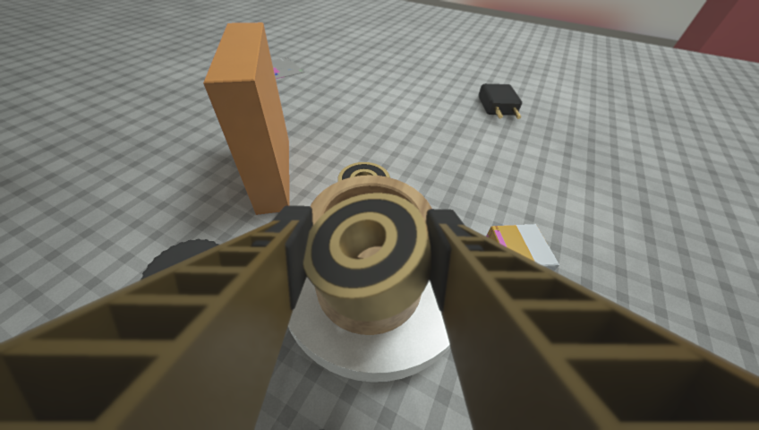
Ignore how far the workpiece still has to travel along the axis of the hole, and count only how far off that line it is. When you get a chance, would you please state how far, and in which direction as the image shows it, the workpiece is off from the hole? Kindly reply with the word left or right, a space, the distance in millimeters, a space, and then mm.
right 1.8 mm

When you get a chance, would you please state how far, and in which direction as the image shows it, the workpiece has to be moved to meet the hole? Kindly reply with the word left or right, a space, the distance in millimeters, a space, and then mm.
left 1.8 mm

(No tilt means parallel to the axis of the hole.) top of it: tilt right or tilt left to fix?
right

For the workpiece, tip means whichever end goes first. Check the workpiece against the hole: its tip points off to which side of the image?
Right

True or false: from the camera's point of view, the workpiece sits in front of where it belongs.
True
